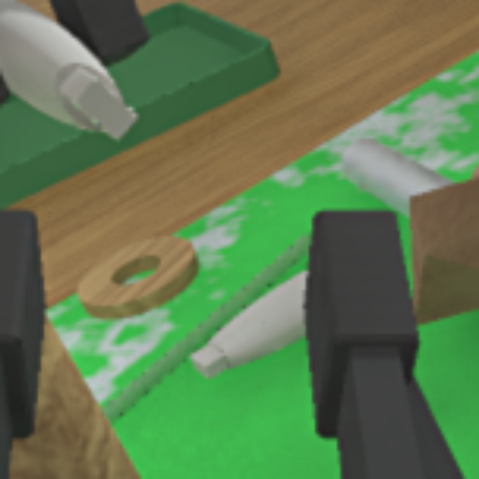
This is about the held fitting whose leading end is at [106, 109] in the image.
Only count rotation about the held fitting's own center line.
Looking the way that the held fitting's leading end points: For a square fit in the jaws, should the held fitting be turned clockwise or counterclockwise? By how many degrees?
counterclockwise, 28°
